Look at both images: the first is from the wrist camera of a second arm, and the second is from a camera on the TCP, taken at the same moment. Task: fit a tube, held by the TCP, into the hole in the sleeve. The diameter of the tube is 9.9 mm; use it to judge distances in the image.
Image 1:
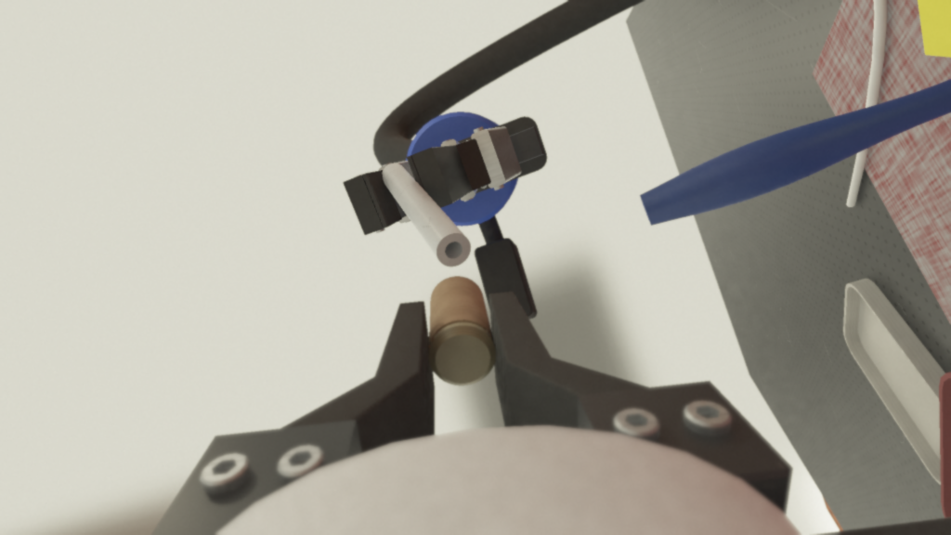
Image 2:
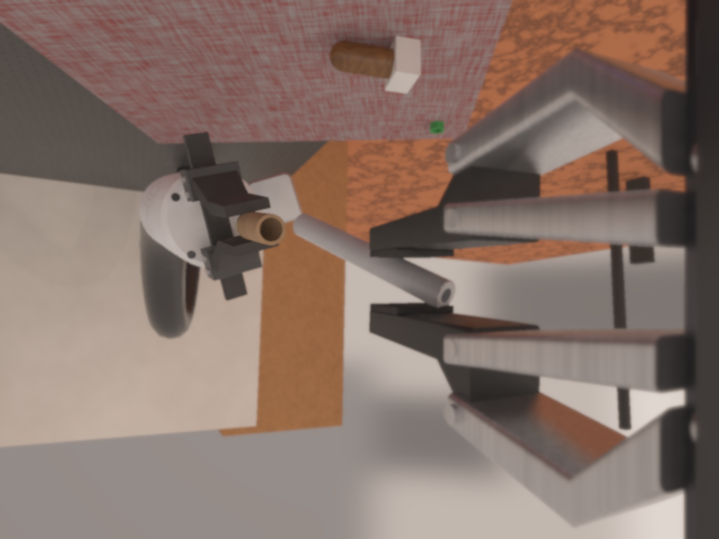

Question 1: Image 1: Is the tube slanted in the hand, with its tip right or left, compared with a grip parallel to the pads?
Right
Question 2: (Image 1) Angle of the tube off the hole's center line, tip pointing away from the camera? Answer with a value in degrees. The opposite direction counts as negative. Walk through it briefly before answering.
Tip at [453, 250]
50 mm back along its center line: [410, 195]
If it were straight, that would be at [449, 210]
The difference has a component of 19.9 px towards the camera
At about 2.77 px/mm, that's 19.9 / 2.77 = 7.2 mm
Its tail end leans asin(7.2 / 50) = 8° that way, so its tip points away from the camera
Answer: 8
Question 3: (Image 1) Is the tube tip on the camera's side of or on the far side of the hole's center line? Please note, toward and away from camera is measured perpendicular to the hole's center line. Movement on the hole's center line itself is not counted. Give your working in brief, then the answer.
Tip at [453, 250], hole at [457, 301]
Gap along the axis ≈ 11.1 mm
Pushed straight in, it lands at [455, 263]
Its miss has a component of 38.0 px towards the camera
Scale that way ≈ 3.72 px/mm
Offset = 38.0 / 3.72 = 10.2 mm
Answer: Camera's side
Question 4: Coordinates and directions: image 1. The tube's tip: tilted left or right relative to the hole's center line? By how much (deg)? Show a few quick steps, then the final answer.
Tip at [453, 250]
50 mm back along its center line: [410, 195]
If it were straight, that would be at [449, 210]
The difference has a component of 37.0 px left
At about 2.81 px/mm, that's 37.0 / 2.81 = 13.2 mm
Its tail end leans asin(13.2 / 50) = 15° that way, so its tip points right
Answer: Right, 15°
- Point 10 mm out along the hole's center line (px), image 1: [455, 287]
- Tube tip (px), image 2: [302, 224]
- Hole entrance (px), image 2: [271, 229]
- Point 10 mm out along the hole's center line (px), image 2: [280, 231]
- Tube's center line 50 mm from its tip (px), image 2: [385, 265]
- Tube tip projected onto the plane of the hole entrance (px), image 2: [292, 223]
